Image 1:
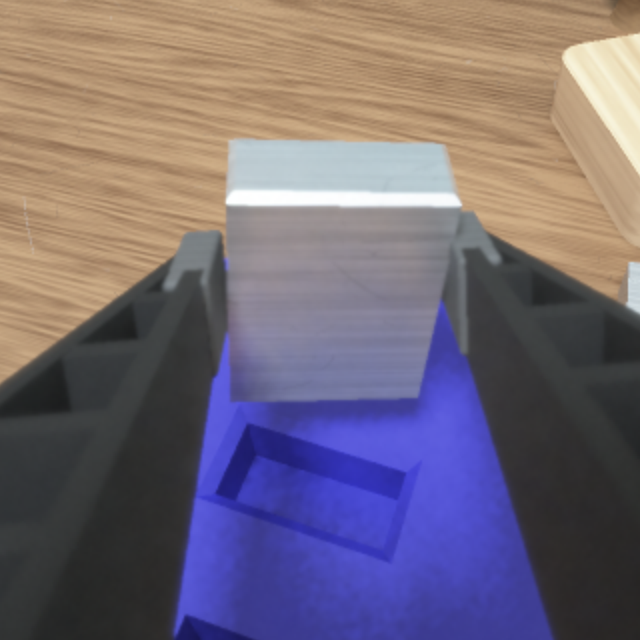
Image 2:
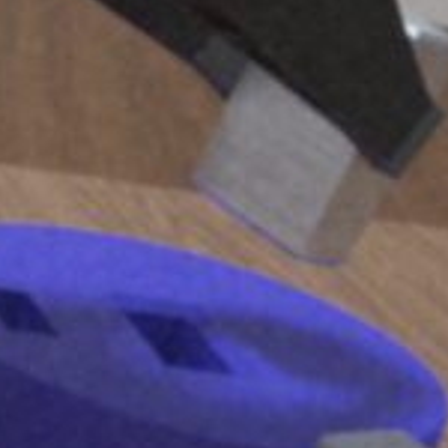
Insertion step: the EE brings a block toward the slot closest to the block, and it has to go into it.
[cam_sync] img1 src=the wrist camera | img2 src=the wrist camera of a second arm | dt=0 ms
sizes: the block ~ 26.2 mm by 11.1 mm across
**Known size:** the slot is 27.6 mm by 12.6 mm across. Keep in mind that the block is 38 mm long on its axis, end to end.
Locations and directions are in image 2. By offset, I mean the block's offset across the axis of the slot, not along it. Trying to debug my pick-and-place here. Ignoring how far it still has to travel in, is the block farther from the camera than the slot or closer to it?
Farther
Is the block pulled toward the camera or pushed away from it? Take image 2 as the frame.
pushed
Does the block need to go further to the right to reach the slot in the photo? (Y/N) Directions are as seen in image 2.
N
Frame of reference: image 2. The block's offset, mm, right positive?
7.0 mm
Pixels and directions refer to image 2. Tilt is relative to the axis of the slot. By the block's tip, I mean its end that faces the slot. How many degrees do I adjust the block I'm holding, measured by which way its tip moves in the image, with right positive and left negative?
9°
